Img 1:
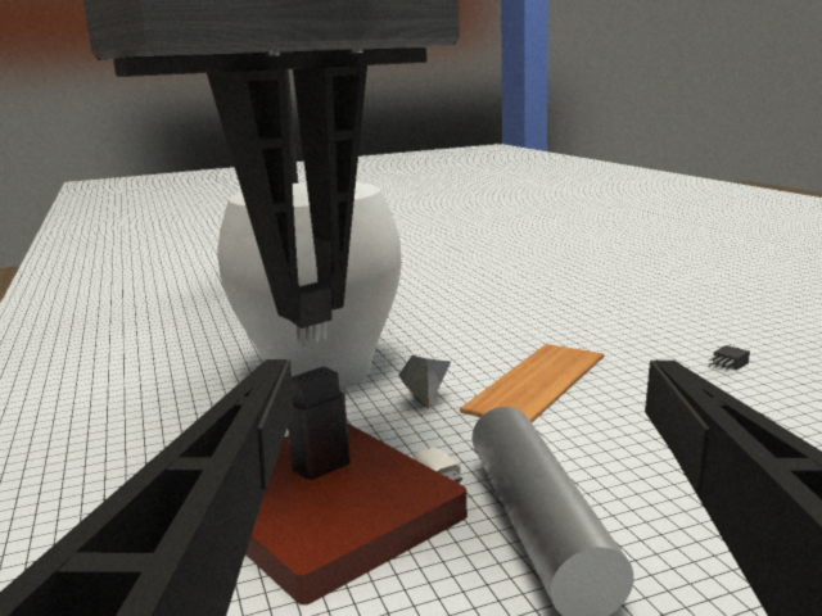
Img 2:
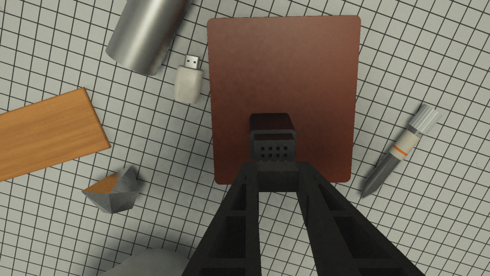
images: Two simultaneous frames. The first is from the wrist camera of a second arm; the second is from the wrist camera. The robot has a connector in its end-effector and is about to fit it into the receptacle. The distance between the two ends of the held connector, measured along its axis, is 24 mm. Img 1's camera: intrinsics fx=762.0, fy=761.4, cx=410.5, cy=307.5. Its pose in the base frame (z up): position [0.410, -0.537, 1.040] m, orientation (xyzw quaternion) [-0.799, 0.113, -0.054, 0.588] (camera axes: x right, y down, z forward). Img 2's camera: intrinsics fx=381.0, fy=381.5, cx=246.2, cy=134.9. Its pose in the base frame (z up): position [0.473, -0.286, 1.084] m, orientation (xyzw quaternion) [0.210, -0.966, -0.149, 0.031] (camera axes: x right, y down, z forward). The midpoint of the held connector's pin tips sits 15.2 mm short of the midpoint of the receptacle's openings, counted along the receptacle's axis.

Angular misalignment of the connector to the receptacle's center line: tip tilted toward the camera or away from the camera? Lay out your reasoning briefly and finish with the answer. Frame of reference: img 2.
If it were straight, the connector would be seen about 22° from end-on
It's seen about 14° from end-on
Its back end leans 22 - 14 = 8° toward the camera, so its tip points away from the camera
Final answer: away
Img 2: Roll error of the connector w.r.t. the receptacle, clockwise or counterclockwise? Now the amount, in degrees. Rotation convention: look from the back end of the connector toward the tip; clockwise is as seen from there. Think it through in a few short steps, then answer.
Across its tip, its midline runs from [259, 165] to [287, 165]
Matched to the receptacle, that would run from [259, 166] to [287, 165]
So it's rolled about 1° clockwise
Final answer: clockwise, 1 degree
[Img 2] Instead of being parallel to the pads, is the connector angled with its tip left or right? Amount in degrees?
0 degrees
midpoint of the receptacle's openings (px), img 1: [313, 375]
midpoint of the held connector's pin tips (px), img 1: [311, 340]
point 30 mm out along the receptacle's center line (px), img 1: [306, 308]
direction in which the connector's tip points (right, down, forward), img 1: [-0.04, 0.91, 0.41]
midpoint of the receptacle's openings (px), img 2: [274, 152]
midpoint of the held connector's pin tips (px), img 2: [273, 165]
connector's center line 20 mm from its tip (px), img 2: [277, 178]
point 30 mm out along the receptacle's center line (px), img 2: [279, 178]
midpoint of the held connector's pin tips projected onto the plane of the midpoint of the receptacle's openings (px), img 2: [271, 153]
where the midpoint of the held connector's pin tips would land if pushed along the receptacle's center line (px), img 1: [314, 374]
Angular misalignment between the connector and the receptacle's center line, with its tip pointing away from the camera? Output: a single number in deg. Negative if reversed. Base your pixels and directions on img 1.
+7
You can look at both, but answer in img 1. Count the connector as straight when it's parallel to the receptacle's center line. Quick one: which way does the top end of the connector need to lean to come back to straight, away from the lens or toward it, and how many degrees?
Away from the lens, 7°
